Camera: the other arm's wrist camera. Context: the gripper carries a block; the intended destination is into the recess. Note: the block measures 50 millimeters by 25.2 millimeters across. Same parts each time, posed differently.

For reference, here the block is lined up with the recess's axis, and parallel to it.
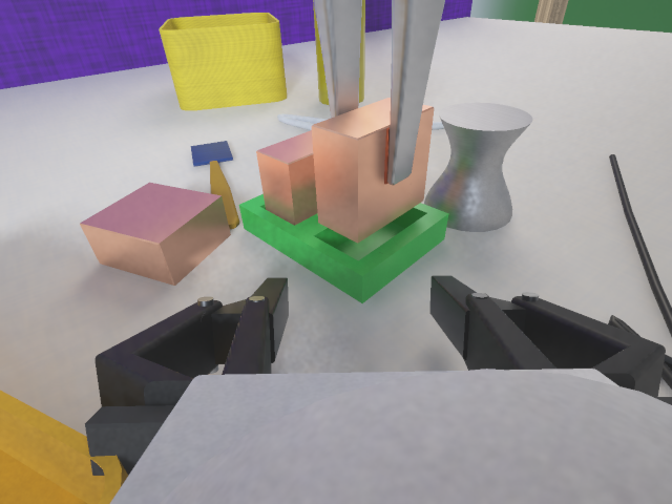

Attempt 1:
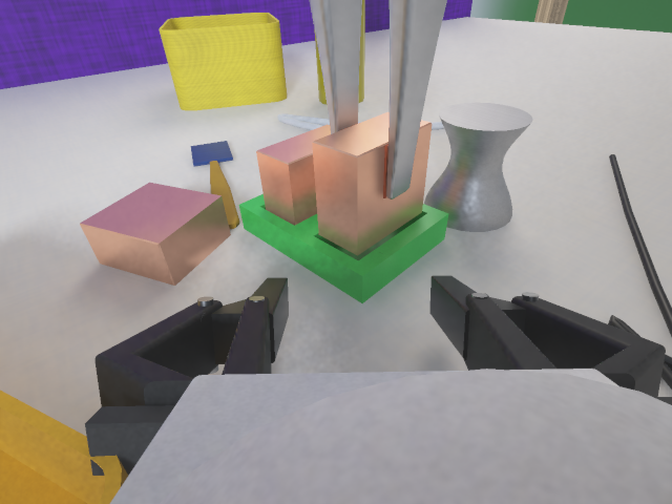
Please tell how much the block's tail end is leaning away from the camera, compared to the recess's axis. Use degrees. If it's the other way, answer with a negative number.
0
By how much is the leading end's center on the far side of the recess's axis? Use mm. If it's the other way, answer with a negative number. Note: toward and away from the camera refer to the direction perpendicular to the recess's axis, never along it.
0
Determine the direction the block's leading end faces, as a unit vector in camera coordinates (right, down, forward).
[0.04, 0.80, 0.60]
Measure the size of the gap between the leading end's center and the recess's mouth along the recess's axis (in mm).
0 mm
